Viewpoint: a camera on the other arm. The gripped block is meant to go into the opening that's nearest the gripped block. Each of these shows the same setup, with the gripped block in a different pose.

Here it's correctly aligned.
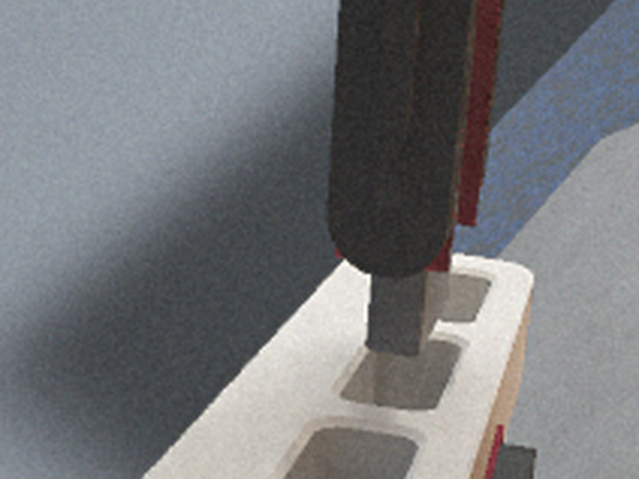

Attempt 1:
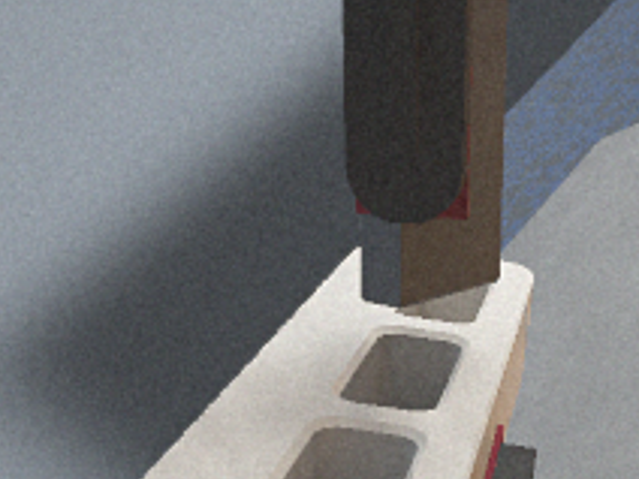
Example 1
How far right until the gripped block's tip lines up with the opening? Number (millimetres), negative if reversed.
-3

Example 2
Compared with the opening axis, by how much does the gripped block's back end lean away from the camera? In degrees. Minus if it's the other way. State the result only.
+5

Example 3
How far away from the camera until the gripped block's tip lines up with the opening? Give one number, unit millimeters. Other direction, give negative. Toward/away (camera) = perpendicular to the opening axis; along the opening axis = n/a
-3
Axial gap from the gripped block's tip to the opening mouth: 9 mm

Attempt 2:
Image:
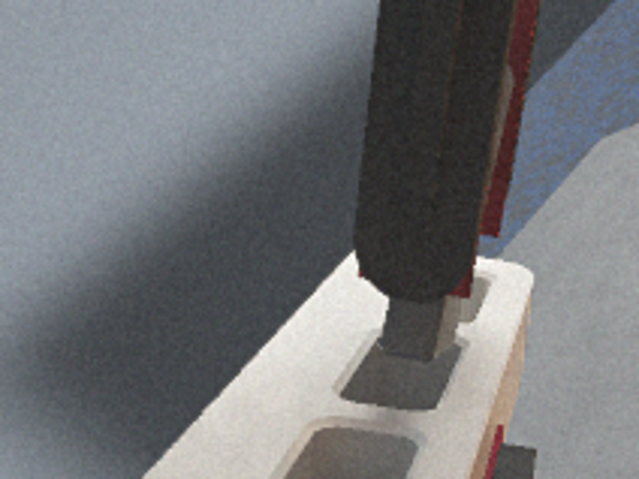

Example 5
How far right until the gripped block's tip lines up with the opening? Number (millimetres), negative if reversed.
-1

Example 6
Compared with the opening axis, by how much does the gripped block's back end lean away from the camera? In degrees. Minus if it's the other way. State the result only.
+14

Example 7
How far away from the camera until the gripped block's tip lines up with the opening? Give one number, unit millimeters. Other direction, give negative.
+3
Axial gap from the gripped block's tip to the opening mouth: 3 mm

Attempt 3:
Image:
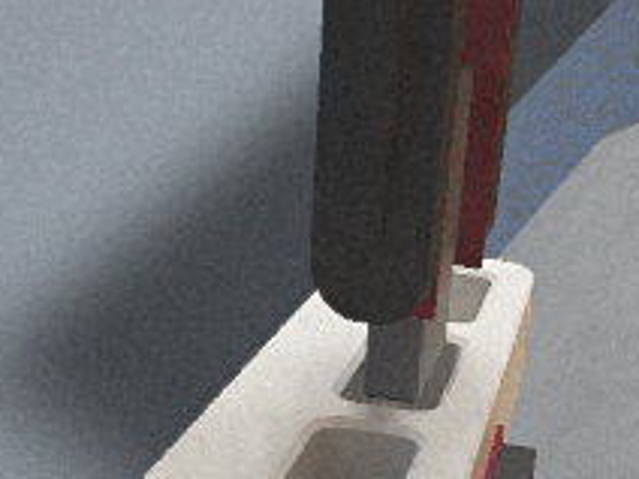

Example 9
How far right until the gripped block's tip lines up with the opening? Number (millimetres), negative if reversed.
0

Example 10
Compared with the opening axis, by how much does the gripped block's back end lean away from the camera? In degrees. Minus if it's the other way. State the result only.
0

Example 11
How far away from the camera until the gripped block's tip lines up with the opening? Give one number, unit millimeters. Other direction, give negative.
+2
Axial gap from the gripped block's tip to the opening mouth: 0 mm

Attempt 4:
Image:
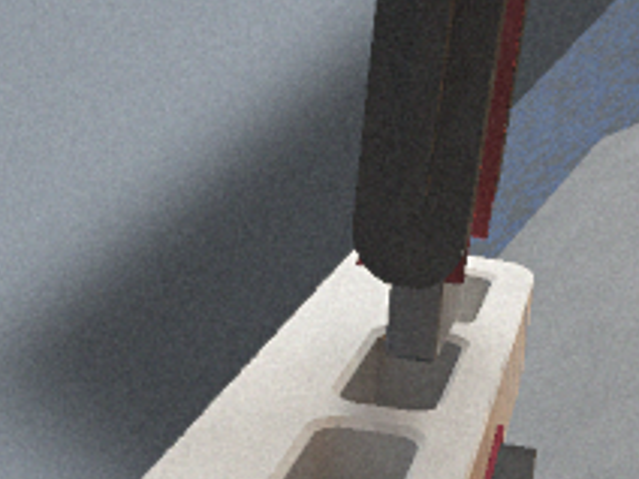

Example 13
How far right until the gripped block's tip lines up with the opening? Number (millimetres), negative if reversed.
-2

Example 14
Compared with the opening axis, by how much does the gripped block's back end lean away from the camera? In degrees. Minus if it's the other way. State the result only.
0

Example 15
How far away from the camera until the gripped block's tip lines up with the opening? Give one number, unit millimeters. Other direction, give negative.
-7
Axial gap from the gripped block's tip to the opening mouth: 2 mm

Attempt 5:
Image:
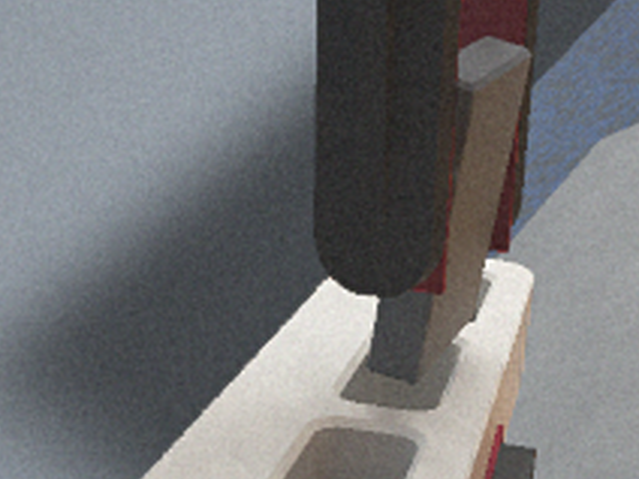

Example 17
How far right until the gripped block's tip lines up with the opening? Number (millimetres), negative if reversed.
-2

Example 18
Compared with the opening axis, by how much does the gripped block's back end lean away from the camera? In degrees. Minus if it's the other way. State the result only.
-9

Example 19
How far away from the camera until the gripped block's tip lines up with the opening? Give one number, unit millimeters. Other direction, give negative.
+1
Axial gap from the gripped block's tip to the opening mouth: 3 mm

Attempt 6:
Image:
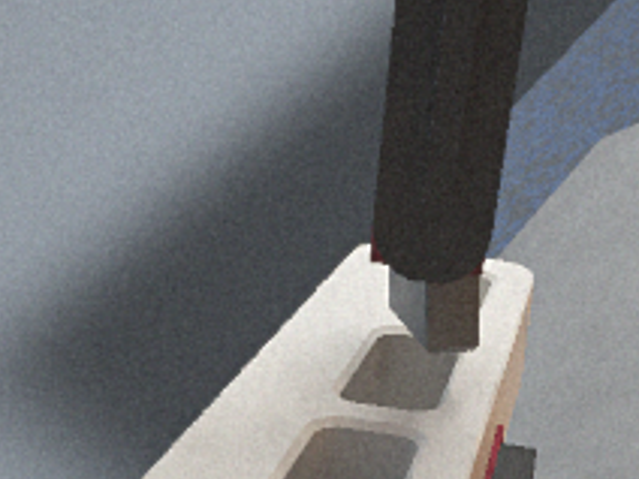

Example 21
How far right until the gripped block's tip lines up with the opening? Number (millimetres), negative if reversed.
-3

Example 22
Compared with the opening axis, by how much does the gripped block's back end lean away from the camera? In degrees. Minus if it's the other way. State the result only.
+5
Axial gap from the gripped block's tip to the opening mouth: 5 mm

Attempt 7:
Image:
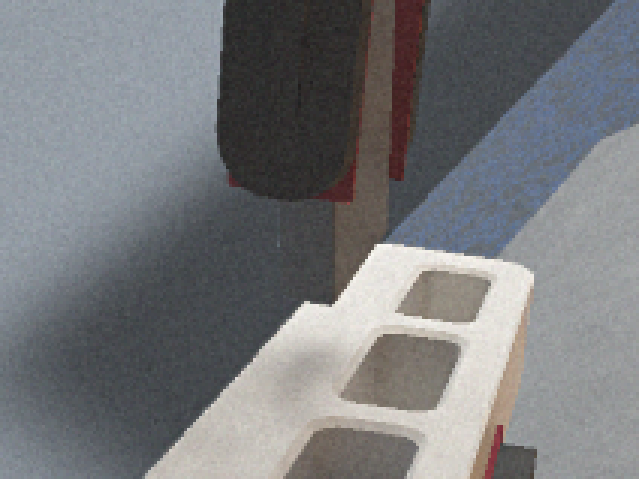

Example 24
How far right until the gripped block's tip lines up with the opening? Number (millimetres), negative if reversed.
+10

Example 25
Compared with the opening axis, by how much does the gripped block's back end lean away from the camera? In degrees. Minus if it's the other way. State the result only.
-11

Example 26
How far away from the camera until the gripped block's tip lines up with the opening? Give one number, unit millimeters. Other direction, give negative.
-2
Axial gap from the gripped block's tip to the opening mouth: 12 mm
